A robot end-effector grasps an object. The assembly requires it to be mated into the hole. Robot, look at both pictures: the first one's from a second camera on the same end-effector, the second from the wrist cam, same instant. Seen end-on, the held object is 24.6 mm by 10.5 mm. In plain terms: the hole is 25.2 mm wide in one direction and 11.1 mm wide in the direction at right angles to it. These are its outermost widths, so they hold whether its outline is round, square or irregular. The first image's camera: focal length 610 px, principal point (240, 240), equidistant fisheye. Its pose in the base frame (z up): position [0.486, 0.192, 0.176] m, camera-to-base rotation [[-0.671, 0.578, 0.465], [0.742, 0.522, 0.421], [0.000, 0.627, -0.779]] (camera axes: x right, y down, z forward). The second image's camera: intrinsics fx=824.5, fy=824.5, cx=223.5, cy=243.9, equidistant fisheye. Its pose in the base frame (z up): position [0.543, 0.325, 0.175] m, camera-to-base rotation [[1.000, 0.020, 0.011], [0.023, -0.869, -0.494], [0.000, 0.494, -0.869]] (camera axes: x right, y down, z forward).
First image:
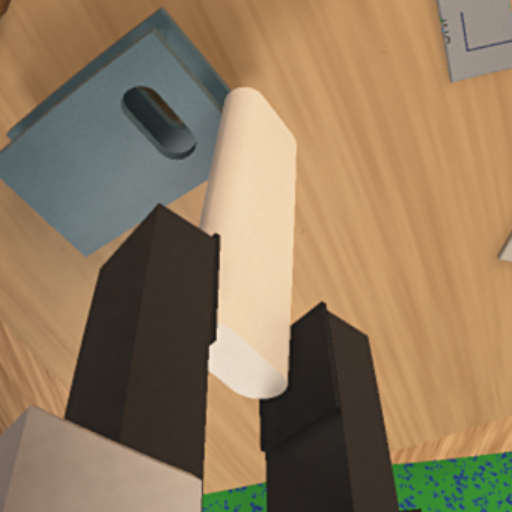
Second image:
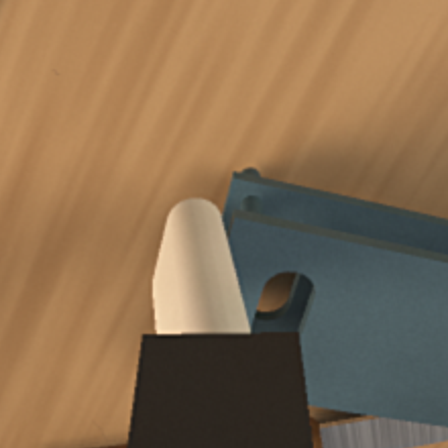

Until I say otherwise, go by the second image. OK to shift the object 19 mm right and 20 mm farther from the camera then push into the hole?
Not yet. Tilt the object's rear end 7° left, pivoting on its tip. Then make that move, and slide it straight in.
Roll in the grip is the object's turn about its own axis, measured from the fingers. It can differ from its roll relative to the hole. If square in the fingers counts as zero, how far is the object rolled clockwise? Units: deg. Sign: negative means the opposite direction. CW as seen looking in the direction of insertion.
15
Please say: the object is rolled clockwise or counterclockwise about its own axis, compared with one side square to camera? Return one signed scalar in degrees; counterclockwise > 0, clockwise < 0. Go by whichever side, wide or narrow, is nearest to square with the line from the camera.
-21
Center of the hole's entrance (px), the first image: (159, 124)
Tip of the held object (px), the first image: (261, 125)
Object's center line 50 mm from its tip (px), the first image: (245, 266)
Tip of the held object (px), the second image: (186, 254)
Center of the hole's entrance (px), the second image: (279, 321)
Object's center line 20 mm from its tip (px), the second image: (196, 312)
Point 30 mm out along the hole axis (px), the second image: (288, 415)
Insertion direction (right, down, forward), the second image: [0.00, -0.49, 0.87]
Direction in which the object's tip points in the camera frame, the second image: [-0.12, -0.50, 0.86]
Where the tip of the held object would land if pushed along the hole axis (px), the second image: (187, 242)
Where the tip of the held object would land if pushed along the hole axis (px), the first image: (260, 116)
